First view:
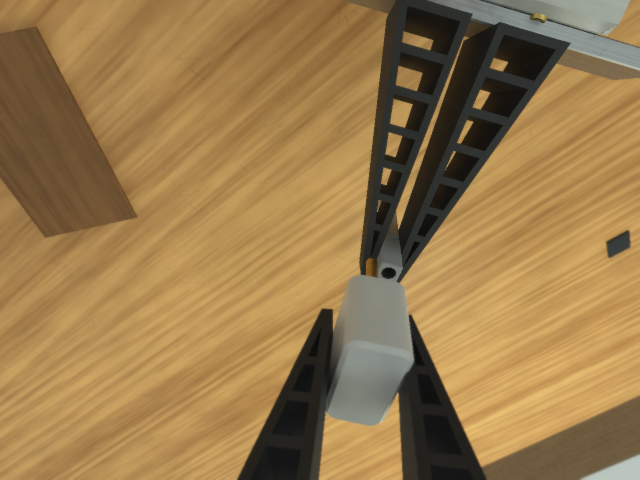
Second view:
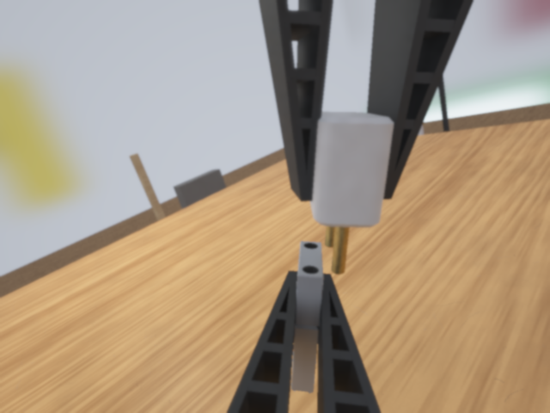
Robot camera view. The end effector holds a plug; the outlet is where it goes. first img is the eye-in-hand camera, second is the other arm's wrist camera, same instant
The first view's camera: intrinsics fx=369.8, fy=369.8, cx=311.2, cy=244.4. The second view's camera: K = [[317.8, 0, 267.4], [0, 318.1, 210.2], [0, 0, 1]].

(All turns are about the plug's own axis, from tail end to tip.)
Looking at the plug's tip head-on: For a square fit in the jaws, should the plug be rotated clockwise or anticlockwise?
clockwise

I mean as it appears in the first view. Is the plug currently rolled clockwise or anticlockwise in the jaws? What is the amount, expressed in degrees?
clockwise, 12 degrees

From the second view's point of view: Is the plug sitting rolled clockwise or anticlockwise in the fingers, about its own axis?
clockwise

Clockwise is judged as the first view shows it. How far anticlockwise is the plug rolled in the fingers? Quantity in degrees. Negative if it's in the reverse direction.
-12
